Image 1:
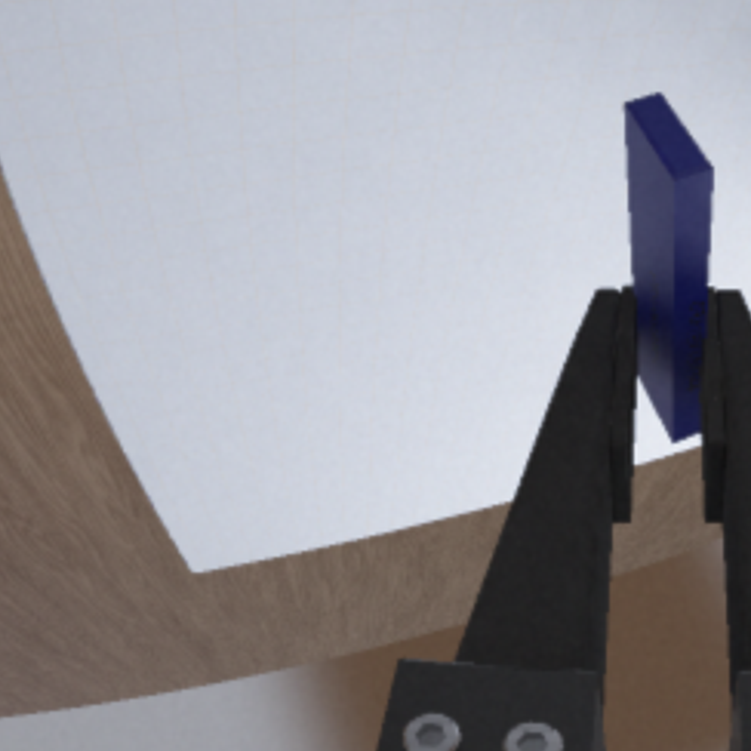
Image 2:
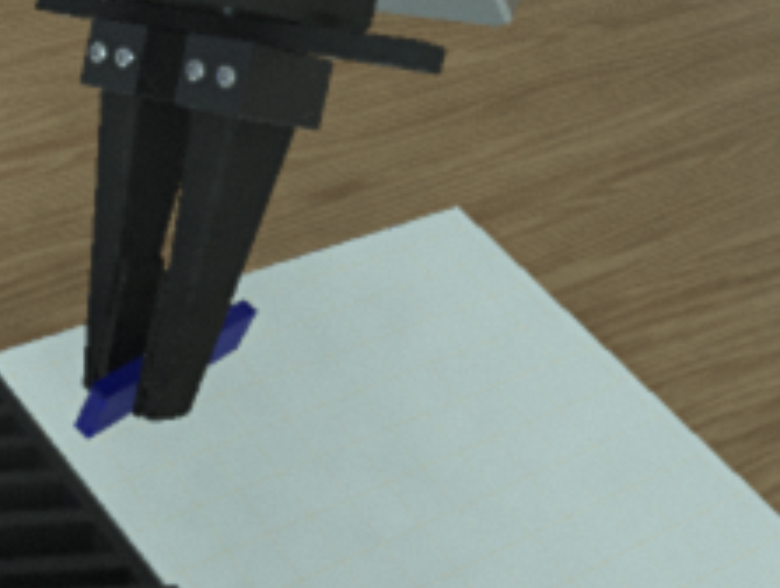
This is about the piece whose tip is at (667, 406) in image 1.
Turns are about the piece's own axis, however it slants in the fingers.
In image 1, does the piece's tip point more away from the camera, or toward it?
Away
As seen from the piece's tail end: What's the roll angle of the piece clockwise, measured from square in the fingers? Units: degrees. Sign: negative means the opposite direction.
-24
